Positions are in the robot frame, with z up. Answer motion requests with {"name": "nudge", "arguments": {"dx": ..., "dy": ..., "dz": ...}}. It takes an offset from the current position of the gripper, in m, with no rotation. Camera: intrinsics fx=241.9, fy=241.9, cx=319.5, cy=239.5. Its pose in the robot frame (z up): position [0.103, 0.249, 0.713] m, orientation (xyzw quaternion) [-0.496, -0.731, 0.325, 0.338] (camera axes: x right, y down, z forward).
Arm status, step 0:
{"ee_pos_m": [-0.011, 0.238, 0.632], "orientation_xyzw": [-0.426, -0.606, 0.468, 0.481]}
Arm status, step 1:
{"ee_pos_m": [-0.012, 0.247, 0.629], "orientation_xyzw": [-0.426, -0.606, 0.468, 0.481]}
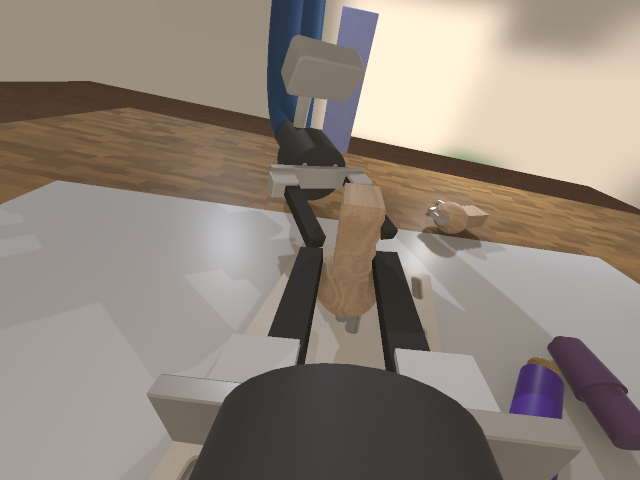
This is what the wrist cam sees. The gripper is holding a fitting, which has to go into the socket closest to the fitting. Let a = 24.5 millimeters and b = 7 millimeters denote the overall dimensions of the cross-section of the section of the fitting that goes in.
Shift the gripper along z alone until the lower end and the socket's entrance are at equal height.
{"name": "nudge", "arguments": {"dx": 0.000, "dy": 0.000, "dz": -0.012}}
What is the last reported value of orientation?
[-0.426, -0.606, 0.468, 0.481]
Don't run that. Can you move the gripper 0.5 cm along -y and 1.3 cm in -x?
{"name": "nudge", "arguments": {"dx": -0.013, "dy": -0.005, "dz": 0.000}}
